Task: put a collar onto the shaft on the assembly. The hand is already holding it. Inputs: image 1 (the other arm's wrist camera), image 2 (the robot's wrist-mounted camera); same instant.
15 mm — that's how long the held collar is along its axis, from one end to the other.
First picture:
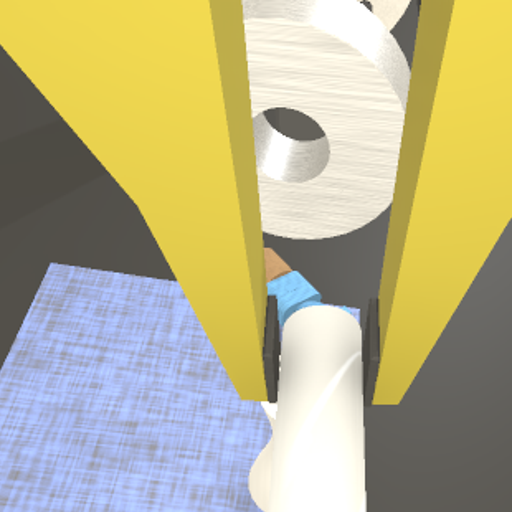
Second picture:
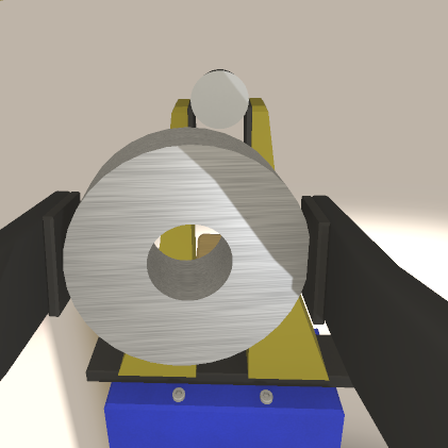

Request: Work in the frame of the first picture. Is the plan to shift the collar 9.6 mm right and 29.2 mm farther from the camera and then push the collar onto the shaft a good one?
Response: Not yet. Tilt the collar's back end 7° left and 6° farther from the camera, pivoting on its leading end. Then make that move, and push it straight on.
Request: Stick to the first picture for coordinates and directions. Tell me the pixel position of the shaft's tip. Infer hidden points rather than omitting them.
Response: [322, 334]
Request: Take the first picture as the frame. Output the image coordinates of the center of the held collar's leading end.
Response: [287, 147]
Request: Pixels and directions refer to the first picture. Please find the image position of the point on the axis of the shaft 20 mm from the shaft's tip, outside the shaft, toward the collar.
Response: [323, 273]
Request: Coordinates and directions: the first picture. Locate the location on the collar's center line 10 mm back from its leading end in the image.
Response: [295, 118]
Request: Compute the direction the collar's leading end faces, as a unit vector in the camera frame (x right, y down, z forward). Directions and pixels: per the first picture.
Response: [-0.13, 0.83, -0.54]
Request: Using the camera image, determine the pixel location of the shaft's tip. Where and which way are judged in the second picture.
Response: [219, 100]
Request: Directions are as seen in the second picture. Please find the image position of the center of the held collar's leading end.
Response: [187, 228]
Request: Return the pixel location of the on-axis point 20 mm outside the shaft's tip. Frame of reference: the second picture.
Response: [219, 104]
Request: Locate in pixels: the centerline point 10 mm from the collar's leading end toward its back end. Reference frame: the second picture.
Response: [188, 250]
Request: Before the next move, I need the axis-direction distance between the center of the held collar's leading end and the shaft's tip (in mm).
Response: 24.3 mm
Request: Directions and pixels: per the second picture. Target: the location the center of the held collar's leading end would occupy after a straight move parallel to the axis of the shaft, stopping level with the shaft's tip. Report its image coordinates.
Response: [193, 196]
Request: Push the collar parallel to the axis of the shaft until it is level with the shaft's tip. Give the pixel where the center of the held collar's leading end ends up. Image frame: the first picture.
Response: [280, 218]
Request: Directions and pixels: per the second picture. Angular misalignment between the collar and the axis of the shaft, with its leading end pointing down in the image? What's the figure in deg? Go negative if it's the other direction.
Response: -6
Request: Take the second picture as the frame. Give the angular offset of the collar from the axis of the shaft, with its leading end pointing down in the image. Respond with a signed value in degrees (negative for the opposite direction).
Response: -6
